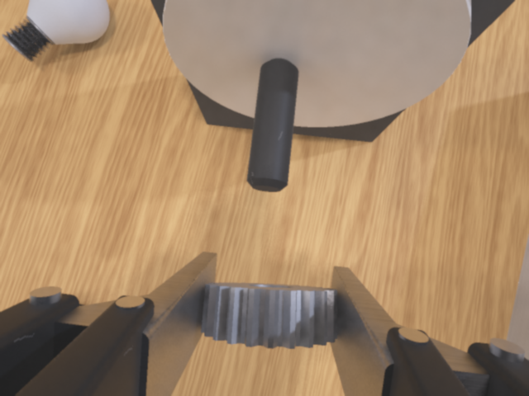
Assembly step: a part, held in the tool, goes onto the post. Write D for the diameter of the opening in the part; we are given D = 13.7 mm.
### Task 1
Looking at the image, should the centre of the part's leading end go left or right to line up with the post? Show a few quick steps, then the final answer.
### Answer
Leading end at x=271, y=286, post at x=266, y=189
Gap along the axis ≈ 29.4 mm
Pushed straight on, it lands at x=280, y=190
Its miss has a component of 14.4 px right
Scale that way ≈ 3.17 px/mm
Offset = 14.4 / 3.17 = 4.5 mm
So: left
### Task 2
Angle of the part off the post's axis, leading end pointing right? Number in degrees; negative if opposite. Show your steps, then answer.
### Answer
Leading end at x=271, y=286
10 mm back along its center line: x=269, y=321
If it were straight, that would be at x=267, y=321
The difference has a component of 2.1 px right
At about 3.43 px/mm, that's 2.1 / 3.43 = 0.6 mm
Its rear end leans asin(0.6 / 10) = 3° that way, so its leading end points left
So: -3
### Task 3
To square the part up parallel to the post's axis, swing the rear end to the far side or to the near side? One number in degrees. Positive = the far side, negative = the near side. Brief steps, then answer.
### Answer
Leading end at x=271, y=286
10 mm back along its center line: x=269, y=321
If it were straight, that would be at x=267, y=321
The difference has a component of 0.6 px to the near side
At about 0.81 px/mm, that's 0.6 / 0.81 = 0.7 mm
Its rear end leans asin(0.7 / 10) = 4° that way, so its leading end points to the far side
So: +4
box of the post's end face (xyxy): [252, 185, 280, 192]
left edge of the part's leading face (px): x=213, y=283
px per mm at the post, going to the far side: 0.6
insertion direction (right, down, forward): [0.11, -0.98, 0.16]
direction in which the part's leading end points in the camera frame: [0.05, -0.97, 0.23]
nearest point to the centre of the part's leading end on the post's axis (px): x=255, y=284
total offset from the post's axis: 4.7 mm
